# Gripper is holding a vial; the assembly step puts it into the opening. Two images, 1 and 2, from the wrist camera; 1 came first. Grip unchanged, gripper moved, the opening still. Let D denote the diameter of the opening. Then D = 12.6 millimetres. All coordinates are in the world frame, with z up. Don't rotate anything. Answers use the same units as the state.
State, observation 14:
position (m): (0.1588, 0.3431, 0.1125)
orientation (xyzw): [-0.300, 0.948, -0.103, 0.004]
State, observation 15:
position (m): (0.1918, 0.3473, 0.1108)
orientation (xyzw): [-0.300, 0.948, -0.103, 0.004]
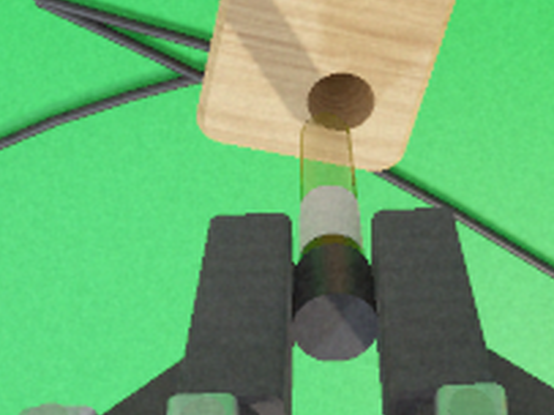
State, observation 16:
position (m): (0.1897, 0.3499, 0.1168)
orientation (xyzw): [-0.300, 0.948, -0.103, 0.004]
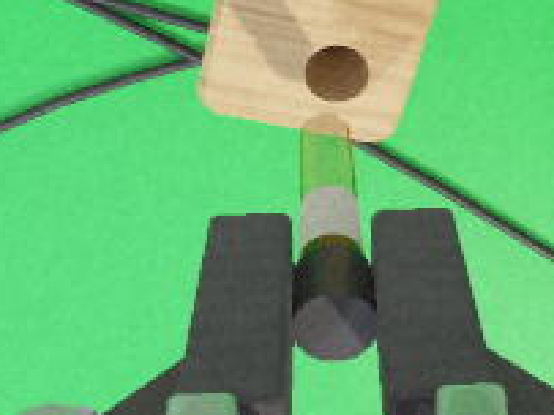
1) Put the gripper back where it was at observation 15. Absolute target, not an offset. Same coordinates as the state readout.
(0.1918, 0.3473, 0.1108)
